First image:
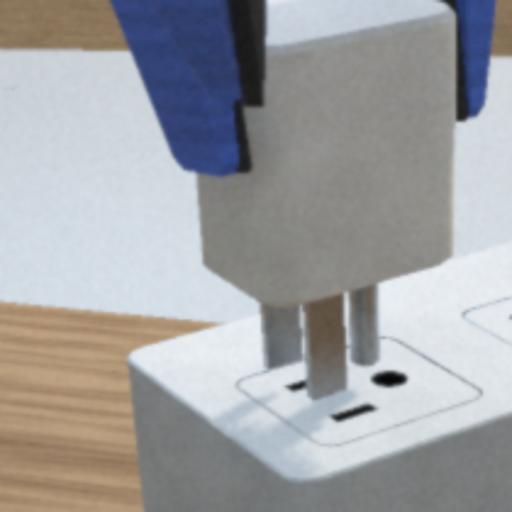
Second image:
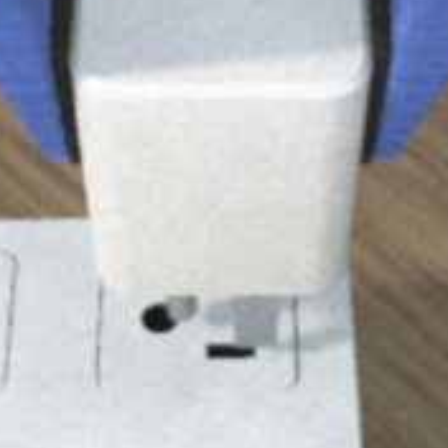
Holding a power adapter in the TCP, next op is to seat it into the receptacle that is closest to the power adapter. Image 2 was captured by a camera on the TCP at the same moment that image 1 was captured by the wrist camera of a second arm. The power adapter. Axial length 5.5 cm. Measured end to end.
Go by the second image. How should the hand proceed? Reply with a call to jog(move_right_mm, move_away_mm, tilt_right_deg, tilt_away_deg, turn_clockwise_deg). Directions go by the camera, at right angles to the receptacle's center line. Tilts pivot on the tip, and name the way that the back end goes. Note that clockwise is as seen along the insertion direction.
jog(-3.6, 1.4, 0, 0, -1)
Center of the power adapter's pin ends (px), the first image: [333, 371]
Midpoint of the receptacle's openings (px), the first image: [358, 388]
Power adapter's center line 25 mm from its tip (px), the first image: [327, 216]
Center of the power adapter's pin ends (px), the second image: [221, 311]
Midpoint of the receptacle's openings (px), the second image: [197, 318]
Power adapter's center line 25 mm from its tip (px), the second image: [221, 195]
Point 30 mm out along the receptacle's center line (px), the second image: [194, 180]
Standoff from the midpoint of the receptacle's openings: 3 mm
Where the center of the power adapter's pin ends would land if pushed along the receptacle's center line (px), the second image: [221, 325]
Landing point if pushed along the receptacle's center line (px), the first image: [334, 391]
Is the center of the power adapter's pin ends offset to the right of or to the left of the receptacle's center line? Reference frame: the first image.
Left
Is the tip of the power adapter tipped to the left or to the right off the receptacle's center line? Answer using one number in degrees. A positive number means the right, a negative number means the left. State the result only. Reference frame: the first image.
0
